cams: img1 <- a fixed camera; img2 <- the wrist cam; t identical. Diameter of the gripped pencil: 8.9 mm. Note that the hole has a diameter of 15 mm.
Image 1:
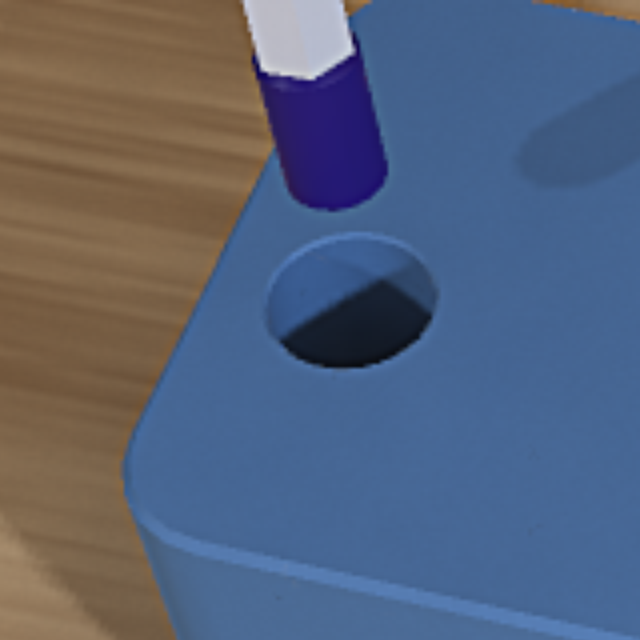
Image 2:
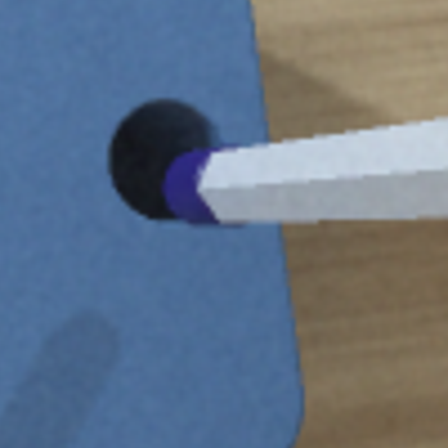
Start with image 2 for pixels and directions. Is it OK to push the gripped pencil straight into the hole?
Not yet. Swing the gripped pencil's back end 3 degrees left and 3 degrees up in the image, pivoting on its leading end. Move the gripped pencil 4 mm up in the image. Then guide it straight in.
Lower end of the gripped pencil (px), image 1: (338, 182)
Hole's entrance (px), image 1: (350, 299)
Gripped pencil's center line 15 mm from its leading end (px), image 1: (303, 44)
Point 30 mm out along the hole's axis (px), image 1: (287, 44)
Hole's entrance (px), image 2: (168, 161)
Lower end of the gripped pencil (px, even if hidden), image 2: (197, 188)
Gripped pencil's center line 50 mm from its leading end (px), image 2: (346, 176)
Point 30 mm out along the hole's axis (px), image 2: (227, 137)
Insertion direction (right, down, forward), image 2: [-0.13, 0.26, 0.96]
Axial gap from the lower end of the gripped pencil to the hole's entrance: 10 mm
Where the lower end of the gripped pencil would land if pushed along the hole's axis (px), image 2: (179, 194)
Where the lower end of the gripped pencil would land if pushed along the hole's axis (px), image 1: (358, 263)
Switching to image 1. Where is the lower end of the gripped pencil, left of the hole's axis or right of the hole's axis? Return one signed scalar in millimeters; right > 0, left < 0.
1
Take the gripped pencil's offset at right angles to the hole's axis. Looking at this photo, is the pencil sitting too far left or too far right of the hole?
It's sitting too far right.
